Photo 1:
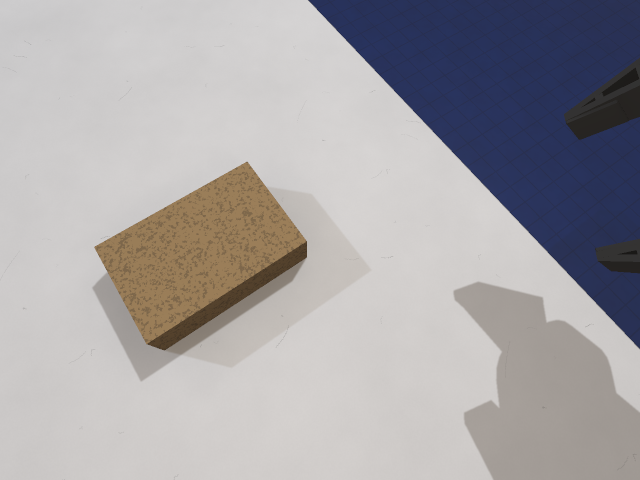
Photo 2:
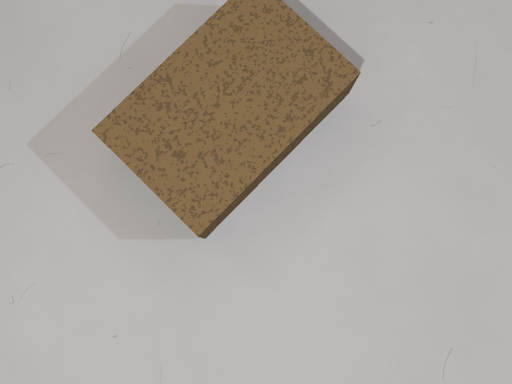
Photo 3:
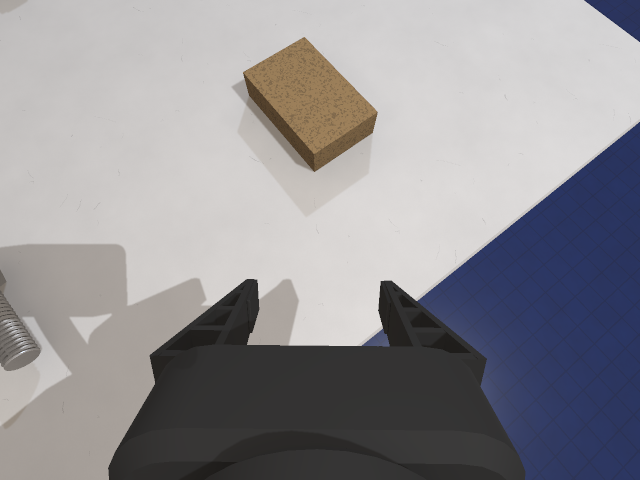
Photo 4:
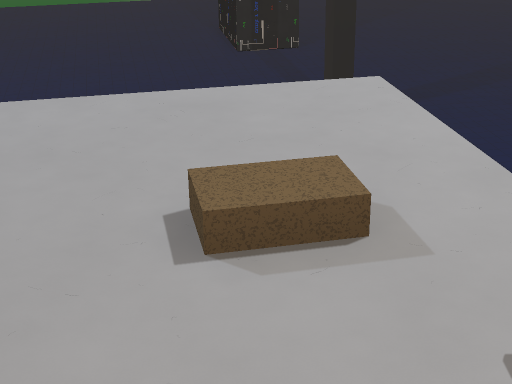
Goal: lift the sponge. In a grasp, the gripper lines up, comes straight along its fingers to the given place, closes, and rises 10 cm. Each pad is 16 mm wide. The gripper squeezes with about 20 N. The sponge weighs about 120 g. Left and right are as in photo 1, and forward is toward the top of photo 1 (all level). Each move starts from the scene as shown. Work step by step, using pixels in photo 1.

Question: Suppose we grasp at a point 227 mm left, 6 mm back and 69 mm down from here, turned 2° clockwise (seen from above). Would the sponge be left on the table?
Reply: Open fingertips: (83, 306) and (112, 209)
Their height above the table: 19 mm
Way in: clear.
The fingers overlap it by 17 mm from their tips.
They meet a corner or a slope.
That's too steep for friction to hold.
Answer: Yes

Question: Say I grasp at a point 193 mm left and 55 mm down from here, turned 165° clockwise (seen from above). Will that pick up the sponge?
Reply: Open fingertips: (150, 189) and (157, 286)
Their height above the table: 32 mm
Way in: clear.
Between the pads: nothing. They close 1 mm short of it.
Answer: No

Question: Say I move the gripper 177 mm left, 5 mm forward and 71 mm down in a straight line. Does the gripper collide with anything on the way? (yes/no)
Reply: Path of the gripper's tip: (586, 189) to (194, 238)
Height above the table: 88 mm to 17 mm
After 154 mm, a finger hits the sponge at (267, 189).
Answer: yes
